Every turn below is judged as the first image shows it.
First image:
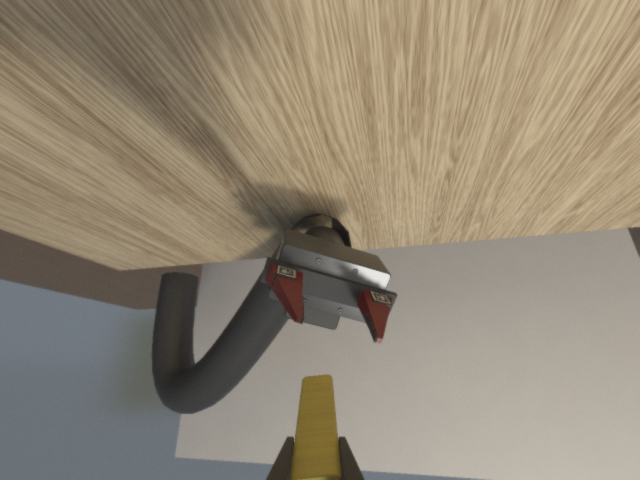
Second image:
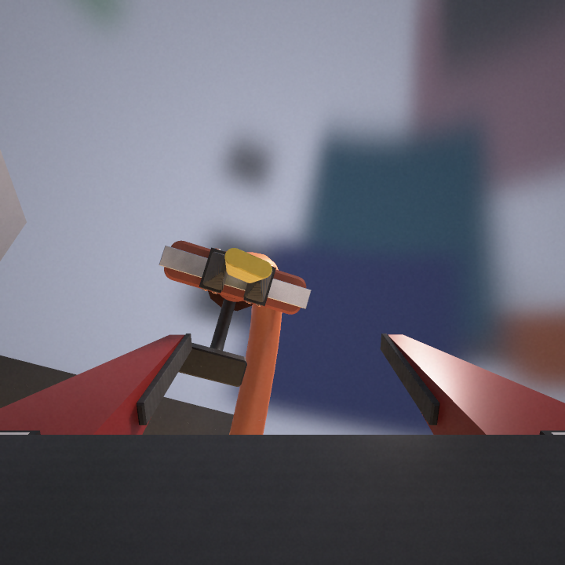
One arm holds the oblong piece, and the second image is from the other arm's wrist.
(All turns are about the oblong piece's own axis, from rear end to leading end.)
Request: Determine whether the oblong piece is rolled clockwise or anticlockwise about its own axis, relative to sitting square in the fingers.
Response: Anticlockwise
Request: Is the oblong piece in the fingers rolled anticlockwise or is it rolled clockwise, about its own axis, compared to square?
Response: Anticlockwise
